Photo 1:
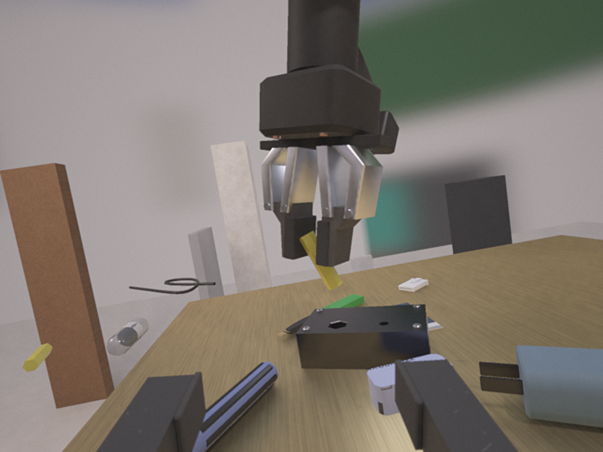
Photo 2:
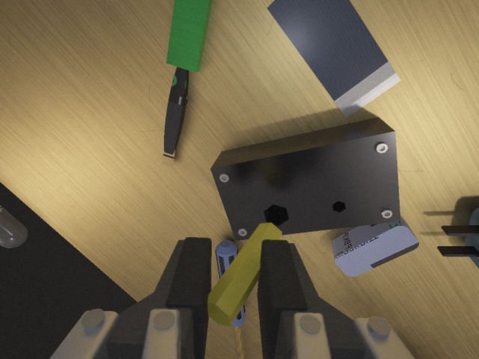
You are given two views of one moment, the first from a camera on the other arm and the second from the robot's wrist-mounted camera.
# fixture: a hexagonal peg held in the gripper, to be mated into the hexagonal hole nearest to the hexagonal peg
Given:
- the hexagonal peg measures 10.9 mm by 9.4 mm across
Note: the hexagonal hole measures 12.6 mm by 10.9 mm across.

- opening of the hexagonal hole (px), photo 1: (337, 324)
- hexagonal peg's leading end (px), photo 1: (335, 286)
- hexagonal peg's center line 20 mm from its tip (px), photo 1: (320, 259)
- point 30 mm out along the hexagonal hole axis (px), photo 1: (330, 279)
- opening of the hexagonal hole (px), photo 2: (276, 215)
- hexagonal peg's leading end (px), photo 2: (270, 232)
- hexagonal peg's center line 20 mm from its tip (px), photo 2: (246, 269)
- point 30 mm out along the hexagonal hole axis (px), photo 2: (272, 259)
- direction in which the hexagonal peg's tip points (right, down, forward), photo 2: [0.50, -0.50, 0.71]
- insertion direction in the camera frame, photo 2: [0.18, -0.44, 0.88]
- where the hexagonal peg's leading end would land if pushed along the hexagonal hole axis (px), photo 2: (273, 202)
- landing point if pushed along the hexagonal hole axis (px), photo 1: (340, 320)
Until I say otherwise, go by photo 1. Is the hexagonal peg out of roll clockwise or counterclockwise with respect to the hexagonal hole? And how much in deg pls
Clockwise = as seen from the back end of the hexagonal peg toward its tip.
18° clockwise
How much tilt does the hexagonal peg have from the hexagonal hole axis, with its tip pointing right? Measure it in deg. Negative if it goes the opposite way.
21
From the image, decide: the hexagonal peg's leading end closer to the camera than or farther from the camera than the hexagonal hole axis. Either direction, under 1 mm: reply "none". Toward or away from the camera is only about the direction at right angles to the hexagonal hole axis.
farther
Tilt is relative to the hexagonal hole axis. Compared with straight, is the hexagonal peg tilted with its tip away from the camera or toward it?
It's tilted with its tip toward the camera.
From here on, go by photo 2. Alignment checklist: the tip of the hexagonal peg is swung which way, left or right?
right
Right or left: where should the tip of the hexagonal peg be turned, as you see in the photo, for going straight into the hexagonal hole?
left
